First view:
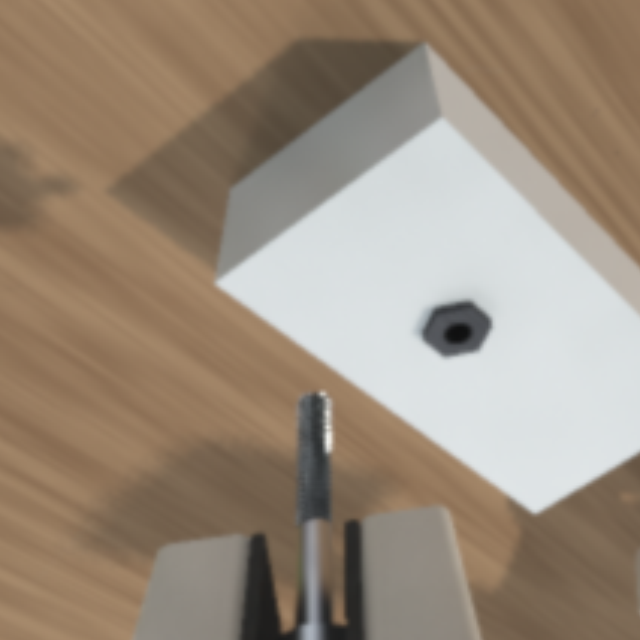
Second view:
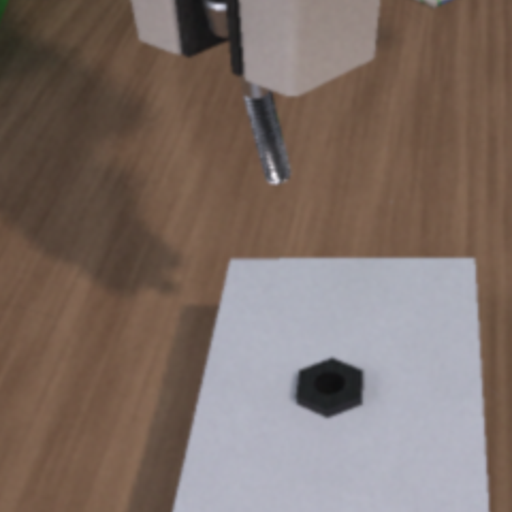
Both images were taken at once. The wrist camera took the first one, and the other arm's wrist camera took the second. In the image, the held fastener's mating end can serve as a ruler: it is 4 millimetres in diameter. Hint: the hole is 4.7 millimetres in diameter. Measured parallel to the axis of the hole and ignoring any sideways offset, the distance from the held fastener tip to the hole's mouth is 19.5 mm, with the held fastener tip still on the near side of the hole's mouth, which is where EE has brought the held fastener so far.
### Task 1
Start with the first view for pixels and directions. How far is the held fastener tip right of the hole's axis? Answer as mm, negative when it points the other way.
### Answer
-20.2

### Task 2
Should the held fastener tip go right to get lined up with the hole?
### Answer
yes

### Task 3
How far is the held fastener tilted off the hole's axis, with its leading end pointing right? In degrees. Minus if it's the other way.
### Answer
0.0

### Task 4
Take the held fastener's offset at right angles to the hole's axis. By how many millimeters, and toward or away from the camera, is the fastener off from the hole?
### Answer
14.3 mm toward the camera.

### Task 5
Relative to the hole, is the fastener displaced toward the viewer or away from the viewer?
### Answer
Toward the viewer

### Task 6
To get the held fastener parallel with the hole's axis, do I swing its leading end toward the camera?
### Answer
no

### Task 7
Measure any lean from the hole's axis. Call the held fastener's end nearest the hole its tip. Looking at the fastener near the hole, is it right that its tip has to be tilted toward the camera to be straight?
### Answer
No
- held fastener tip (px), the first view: [313, 400]
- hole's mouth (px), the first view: [458, 333]
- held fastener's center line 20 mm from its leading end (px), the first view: [314, 590]
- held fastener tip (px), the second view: [278, 175]
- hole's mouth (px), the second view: [329, 383]
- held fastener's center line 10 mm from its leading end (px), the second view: [263, 117]
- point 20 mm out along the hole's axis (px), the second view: [320, 271]
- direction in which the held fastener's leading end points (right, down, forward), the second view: [0.14, 0.55, 0.82]
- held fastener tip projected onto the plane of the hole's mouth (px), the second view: [291, 282]
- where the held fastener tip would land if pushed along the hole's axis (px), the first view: [315, 281]
